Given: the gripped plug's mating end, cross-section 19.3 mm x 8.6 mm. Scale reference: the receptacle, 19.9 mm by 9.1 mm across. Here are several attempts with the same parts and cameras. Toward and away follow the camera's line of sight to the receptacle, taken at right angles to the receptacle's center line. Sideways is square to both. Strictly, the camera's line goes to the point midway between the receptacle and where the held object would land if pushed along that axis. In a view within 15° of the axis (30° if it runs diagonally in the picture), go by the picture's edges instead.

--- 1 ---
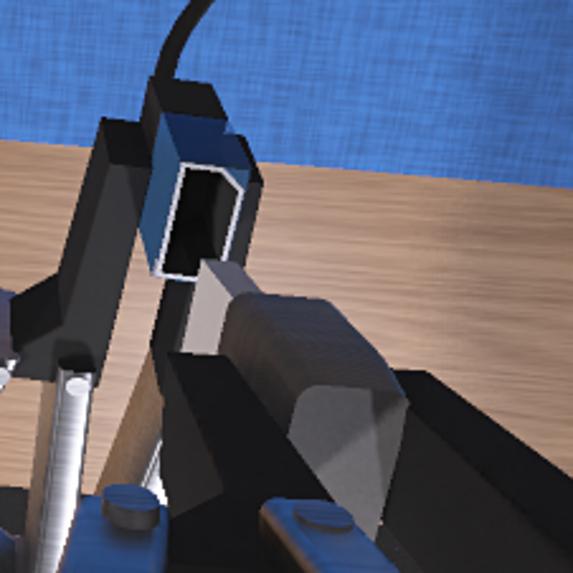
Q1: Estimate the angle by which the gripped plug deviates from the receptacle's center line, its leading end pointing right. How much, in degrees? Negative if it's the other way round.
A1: -11
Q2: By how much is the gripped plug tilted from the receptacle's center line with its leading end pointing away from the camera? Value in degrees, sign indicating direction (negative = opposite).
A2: +4
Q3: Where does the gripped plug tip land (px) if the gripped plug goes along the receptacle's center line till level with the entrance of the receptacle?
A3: (184, 229)

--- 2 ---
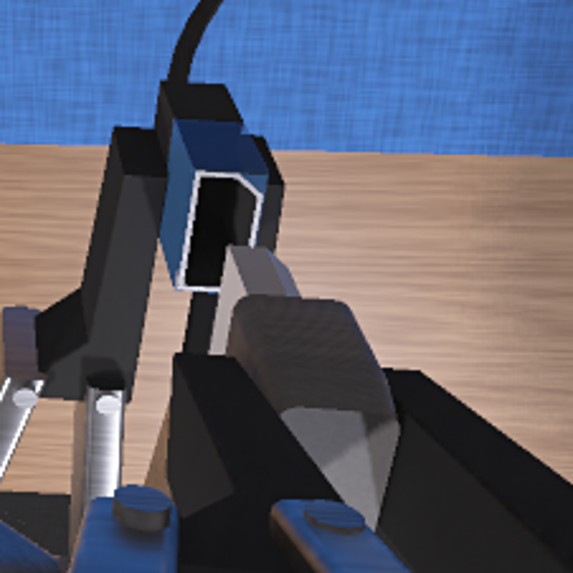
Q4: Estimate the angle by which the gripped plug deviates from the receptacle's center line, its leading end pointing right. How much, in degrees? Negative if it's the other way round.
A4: 0
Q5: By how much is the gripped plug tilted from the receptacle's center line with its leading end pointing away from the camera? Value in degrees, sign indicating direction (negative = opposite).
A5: 0
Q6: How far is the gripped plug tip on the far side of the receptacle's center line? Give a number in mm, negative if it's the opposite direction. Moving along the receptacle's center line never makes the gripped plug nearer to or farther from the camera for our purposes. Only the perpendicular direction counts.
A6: 0.0
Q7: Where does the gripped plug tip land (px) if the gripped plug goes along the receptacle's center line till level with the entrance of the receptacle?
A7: (221, 233)

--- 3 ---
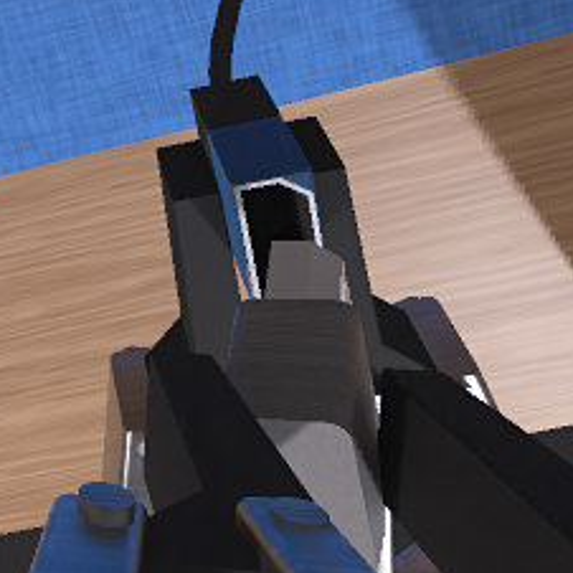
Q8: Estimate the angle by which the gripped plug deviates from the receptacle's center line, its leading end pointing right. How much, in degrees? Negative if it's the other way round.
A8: +19
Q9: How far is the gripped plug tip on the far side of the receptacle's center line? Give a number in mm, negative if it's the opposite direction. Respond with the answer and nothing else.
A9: +3.4
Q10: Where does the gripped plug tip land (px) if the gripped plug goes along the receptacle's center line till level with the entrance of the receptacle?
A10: (297, 258)

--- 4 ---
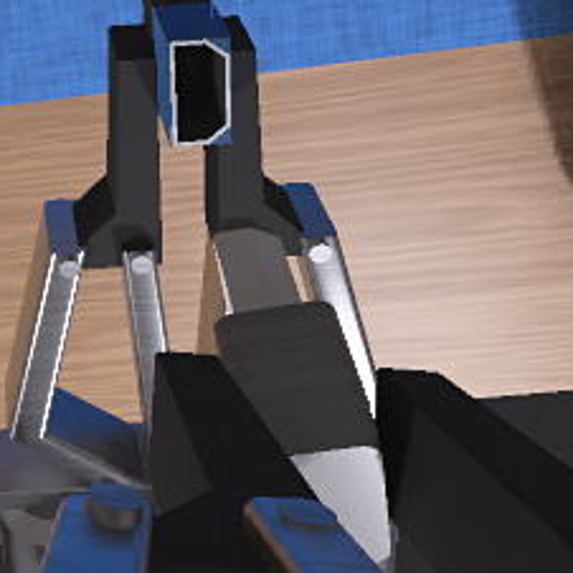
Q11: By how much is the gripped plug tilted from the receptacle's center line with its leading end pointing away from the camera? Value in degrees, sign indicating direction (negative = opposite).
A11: -13
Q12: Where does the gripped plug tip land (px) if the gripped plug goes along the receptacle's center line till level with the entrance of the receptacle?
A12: (179, 94)

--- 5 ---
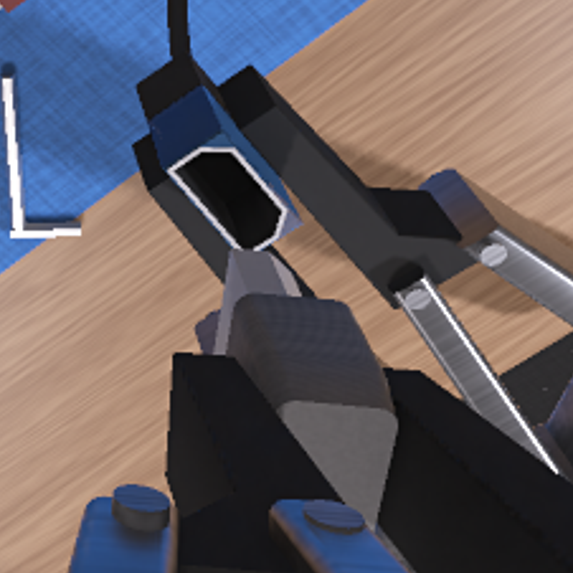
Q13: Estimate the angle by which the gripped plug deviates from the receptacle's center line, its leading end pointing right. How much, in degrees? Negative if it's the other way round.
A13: 0
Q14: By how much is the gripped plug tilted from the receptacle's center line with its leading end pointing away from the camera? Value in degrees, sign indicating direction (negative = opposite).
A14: +2
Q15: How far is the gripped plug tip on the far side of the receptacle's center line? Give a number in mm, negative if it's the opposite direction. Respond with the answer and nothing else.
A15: +1.2
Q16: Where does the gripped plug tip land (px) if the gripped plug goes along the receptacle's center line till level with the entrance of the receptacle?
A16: (213, 211)

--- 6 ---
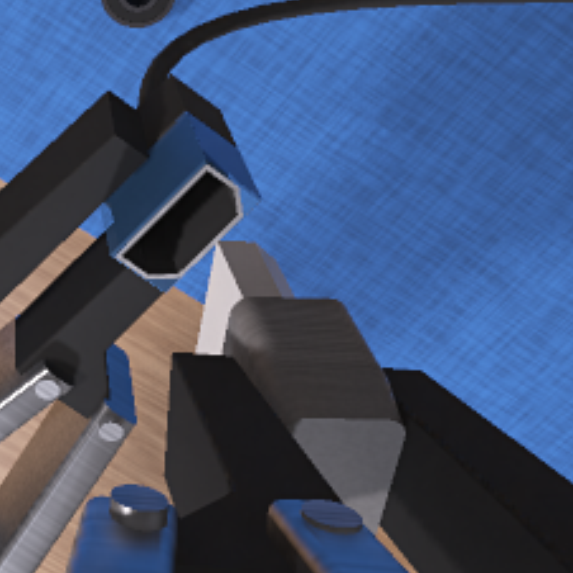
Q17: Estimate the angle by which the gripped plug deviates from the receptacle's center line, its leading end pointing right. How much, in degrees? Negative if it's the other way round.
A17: -3
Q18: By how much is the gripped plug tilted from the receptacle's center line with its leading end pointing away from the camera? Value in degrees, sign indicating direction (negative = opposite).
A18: -4
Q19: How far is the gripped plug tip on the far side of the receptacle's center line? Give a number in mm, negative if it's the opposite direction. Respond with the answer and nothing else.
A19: -0.1
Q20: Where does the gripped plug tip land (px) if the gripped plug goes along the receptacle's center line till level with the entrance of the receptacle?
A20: (208, 222)

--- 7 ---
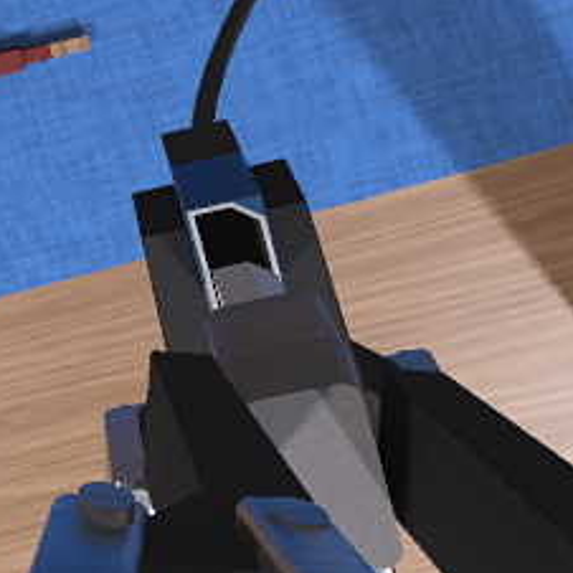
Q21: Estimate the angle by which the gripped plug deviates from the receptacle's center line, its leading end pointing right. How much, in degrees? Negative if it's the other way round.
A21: -1
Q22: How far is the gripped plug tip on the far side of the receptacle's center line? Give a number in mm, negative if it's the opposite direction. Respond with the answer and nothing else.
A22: +3.1
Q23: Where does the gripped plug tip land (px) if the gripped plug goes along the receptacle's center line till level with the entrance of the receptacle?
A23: (245, 286)

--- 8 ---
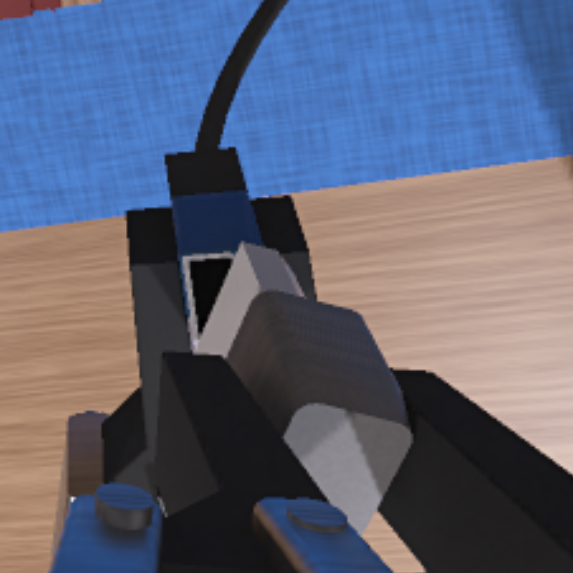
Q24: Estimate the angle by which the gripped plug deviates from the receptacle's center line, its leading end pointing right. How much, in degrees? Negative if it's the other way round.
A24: -5
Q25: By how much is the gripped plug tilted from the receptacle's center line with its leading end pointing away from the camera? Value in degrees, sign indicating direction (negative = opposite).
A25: -4
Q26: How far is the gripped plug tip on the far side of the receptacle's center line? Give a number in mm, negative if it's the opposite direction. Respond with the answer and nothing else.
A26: -2.4
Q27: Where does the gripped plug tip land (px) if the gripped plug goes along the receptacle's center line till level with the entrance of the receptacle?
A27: (245, 302)
